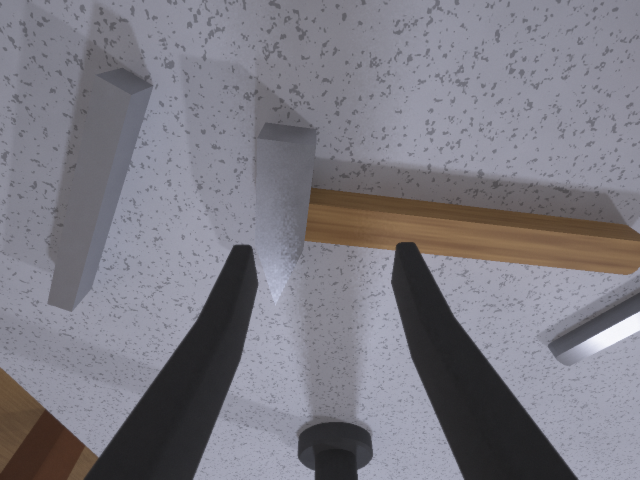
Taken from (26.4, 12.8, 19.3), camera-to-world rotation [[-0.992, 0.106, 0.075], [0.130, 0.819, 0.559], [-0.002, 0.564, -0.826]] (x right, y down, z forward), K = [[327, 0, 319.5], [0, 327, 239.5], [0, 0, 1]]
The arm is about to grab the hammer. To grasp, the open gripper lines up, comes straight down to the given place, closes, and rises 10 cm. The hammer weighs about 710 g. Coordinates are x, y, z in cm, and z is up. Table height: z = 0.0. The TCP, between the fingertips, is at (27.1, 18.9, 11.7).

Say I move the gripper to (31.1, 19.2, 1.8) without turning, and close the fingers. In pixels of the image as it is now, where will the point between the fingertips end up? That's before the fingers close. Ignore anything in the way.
(251, 165)

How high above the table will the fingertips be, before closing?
1.8 cm

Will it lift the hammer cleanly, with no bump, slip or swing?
No

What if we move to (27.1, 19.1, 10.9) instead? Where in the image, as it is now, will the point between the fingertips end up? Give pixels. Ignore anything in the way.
(324, 253)

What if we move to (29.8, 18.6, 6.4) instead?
(259, 188)

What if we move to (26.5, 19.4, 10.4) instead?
(342, 249)

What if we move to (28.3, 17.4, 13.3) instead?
(266, 261)
